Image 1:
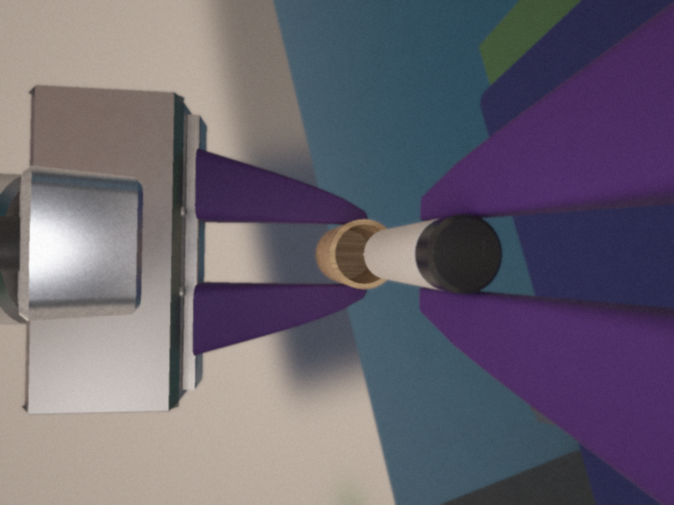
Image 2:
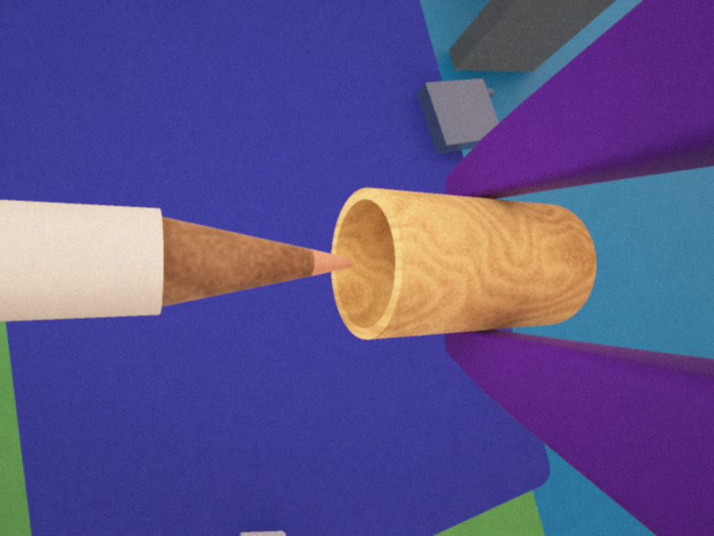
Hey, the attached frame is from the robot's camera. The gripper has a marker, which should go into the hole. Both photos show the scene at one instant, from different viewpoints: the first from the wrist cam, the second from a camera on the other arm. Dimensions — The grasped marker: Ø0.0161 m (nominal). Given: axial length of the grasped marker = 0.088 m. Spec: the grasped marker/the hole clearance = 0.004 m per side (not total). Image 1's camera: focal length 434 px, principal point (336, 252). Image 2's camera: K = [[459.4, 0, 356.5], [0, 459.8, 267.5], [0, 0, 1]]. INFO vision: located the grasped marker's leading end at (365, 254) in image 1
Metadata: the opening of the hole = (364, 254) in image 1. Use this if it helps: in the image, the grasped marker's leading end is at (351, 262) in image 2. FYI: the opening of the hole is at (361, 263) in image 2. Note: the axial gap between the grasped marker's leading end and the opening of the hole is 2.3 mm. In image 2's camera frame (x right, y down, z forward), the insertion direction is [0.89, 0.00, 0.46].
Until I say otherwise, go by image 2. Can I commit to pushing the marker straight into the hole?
Yes. It's lined up and straight, so guide it straight in.
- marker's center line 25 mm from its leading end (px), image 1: (382, 254)
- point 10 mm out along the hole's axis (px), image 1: (370, 254)
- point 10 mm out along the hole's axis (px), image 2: (311, 263)
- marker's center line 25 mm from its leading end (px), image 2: (211, 262)
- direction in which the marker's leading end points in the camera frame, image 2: [0.89, 0.00, 0.46]
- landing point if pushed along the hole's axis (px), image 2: (362, 262)
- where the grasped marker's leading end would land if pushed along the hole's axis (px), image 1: (363, 254)
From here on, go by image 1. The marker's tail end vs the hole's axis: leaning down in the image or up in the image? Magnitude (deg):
0 deg
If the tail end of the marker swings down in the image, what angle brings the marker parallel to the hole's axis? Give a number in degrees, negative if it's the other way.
0
